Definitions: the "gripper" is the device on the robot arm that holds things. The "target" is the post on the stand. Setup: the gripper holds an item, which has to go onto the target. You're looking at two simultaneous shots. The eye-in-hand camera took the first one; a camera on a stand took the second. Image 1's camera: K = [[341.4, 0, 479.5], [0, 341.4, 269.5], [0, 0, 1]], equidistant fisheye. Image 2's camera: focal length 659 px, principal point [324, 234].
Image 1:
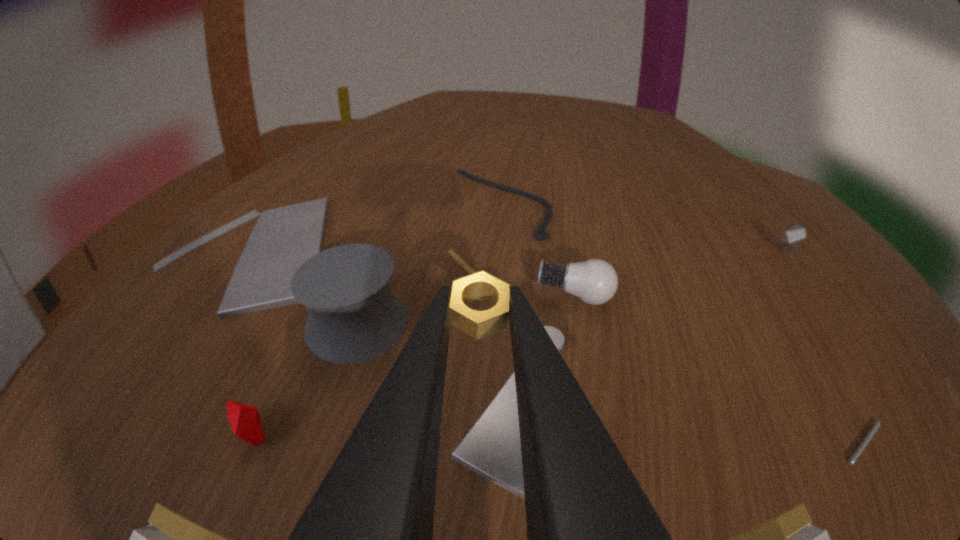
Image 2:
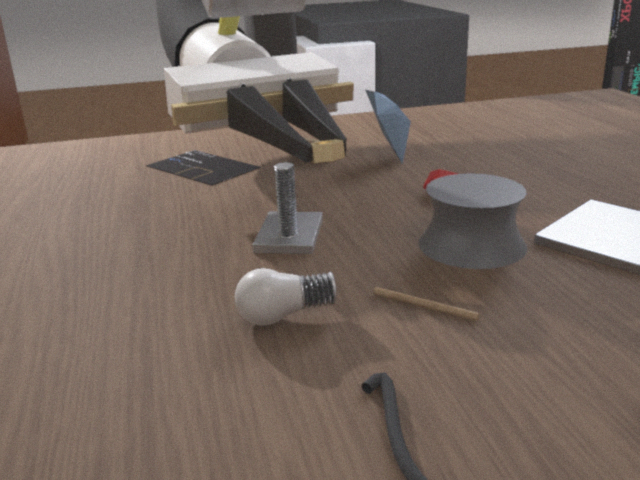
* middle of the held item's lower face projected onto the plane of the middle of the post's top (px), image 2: [326, 163]
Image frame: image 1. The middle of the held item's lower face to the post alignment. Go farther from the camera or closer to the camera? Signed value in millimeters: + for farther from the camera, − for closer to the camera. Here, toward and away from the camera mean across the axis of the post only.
-6
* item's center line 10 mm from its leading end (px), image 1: [480, 296]
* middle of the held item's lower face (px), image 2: [326, 159]
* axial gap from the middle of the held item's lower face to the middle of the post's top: 2 mm
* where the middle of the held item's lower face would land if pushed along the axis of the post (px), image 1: [479, 318]
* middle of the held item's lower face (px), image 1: [479, 313]
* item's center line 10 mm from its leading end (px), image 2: [324, 142]
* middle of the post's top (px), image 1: [548, 337]
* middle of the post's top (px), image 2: [284, 165]
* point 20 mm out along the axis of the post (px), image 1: [556, 292]
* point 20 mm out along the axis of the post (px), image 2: [282, 132]
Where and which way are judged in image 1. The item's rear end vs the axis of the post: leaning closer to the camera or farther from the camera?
closer
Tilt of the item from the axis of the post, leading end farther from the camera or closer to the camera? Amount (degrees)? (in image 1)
farther, 11°
